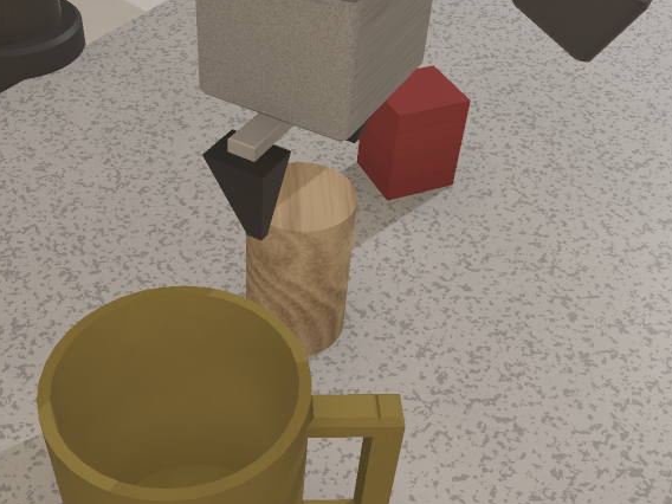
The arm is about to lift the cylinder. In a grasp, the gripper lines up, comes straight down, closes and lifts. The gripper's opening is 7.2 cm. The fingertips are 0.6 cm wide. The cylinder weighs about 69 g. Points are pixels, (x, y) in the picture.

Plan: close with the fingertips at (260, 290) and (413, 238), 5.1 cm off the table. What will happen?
It slips out as the fingers close.
